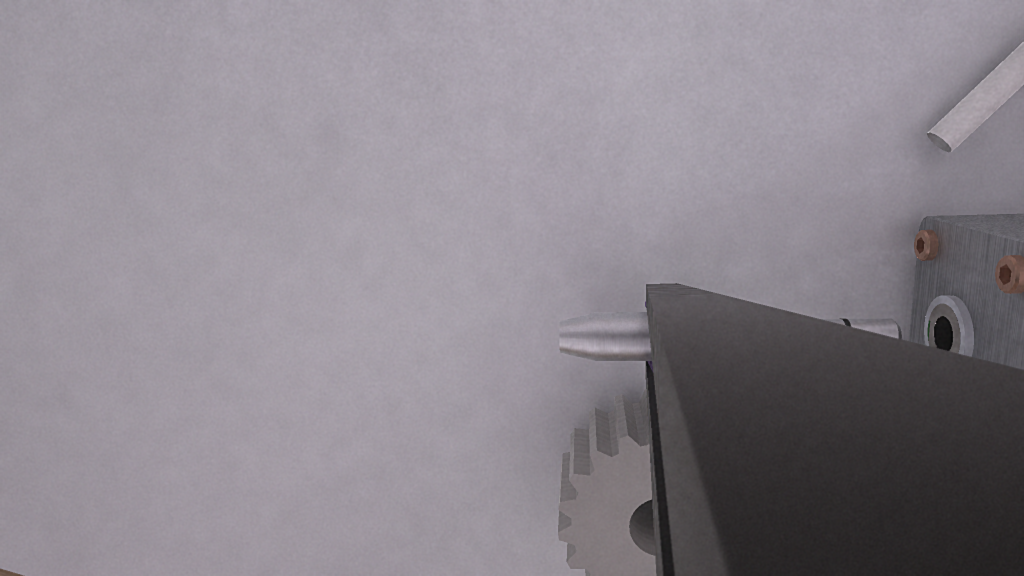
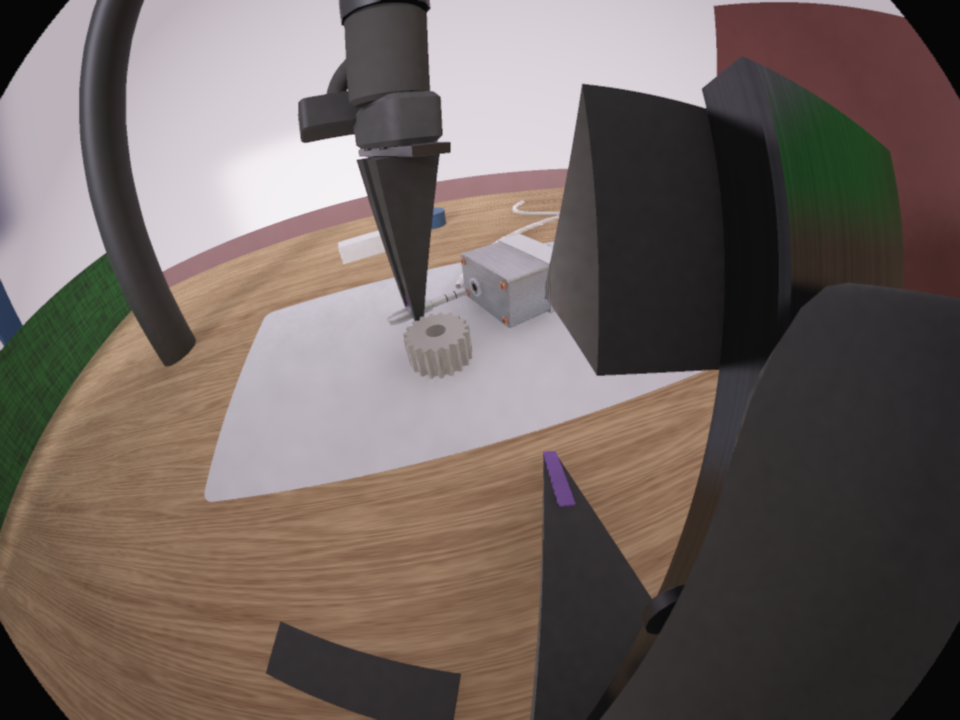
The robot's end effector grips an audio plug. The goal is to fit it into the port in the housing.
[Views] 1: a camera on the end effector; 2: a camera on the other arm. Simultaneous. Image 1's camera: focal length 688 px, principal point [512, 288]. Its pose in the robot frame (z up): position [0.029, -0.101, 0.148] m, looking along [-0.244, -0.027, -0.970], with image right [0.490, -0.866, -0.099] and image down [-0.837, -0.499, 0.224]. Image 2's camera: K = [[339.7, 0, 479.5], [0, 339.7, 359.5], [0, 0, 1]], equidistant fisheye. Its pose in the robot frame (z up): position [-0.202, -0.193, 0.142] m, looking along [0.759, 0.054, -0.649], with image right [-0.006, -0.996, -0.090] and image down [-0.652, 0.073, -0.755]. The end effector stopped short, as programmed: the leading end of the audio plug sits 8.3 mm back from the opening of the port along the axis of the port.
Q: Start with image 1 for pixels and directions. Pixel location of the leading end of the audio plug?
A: [896, 335]
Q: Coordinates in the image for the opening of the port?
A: [943, 334]
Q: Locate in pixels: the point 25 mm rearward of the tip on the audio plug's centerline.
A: [758, 335]
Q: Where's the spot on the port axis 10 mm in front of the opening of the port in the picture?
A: [887, 335]
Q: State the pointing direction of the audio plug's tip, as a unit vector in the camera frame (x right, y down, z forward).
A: [0.99, -0.01, -0.11]
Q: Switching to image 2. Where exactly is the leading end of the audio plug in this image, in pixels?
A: [465, 290]
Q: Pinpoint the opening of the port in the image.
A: [474, 287]
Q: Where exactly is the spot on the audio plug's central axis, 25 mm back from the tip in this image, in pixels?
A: [436, 302]
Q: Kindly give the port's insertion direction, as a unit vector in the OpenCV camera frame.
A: [0.84, -0.40, 0.35]
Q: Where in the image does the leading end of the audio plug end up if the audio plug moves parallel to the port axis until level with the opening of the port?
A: [474, 287]
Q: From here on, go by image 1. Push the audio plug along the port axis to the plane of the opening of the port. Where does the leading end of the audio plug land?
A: [943, 334]
